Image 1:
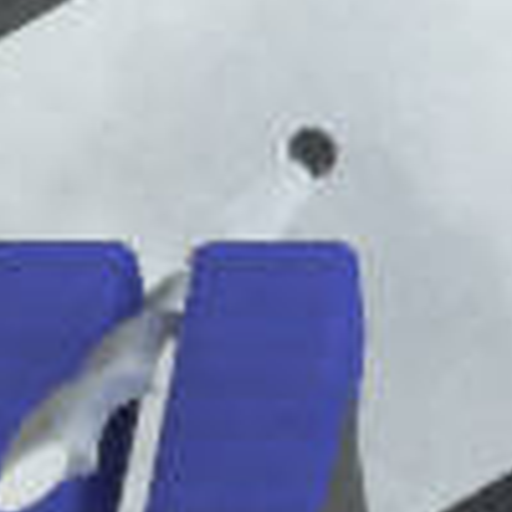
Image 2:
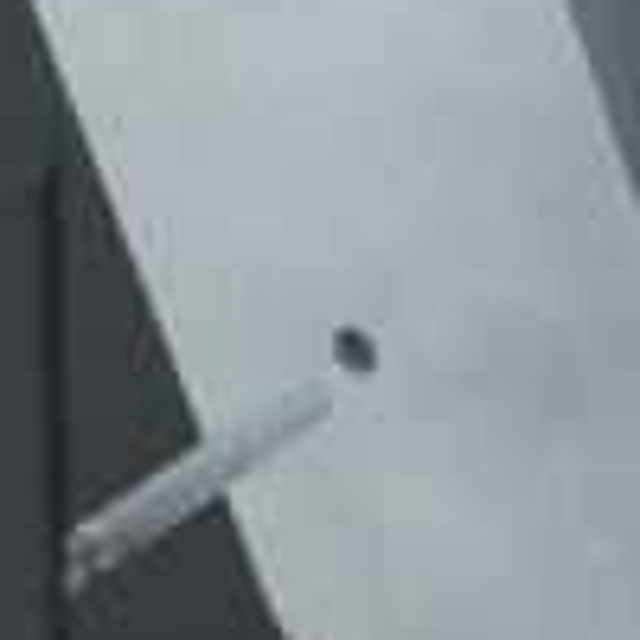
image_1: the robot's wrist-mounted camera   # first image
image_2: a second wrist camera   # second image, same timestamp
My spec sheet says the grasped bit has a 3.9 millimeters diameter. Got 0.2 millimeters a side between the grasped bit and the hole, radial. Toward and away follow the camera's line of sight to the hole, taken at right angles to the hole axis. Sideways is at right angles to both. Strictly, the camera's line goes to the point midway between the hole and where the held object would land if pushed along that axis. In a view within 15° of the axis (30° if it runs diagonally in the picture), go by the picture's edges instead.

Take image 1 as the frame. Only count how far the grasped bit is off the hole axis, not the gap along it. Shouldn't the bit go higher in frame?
Yes

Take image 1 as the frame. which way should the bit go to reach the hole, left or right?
right

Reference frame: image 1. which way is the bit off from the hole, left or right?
left

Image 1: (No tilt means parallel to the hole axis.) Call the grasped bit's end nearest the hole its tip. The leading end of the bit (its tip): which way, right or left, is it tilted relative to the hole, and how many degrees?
Right, 2°

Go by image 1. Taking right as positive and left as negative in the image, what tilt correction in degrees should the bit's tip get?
-2°
